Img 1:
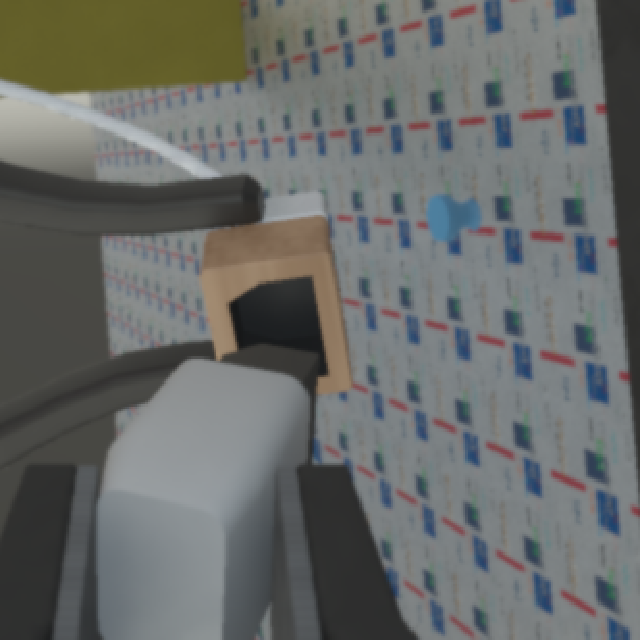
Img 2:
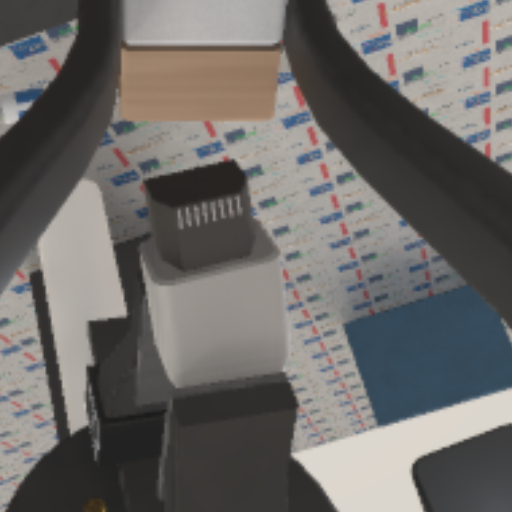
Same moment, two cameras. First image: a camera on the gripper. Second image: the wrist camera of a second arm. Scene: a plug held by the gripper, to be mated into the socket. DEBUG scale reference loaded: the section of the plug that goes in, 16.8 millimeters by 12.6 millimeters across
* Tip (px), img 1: [268, 403]
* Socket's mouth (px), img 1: [277, 332]
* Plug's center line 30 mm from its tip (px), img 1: [188, 533]
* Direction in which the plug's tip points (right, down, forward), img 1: [0.35, -0.23, 0.91]
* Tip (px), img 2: [197, 183]
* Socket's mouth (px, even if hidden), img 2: [193, 84]
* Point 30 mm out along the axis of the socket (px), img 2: [185, 221]
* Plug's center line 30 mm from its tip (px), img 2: [220, 333]
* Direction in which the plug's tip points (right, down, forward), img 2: [-0.16, -0.94, -0.31]
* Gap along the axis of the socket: 20 mm
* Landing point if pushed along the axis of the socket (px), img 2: [203, 88]
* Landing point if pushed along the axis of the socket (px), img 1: [268, 324]

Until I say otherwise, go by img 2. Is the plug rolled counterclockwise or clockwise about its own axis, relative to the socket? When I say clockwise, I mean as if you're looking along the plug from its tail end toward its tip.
Clockwise

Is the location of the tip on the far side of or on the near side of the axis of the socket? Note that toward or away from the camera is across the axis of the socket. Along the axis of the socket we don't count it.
Near side

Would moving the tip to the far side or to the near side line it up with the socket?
Far side

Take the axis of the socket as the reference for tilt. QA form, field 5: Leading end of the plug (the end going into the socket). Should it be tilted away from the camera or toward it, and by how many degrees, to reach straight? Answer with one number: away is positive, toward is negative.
-14°

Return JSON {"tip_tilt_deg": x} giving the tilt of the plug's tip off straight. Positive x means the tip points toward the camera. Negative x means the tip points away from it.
{"tip_tilt_deg": -14}

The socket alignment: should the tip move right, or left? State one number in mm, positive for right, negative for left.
-2

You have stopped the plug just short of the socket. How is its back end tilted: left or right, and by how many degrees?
Right, 11°

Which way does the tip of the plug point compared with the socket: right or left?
Left
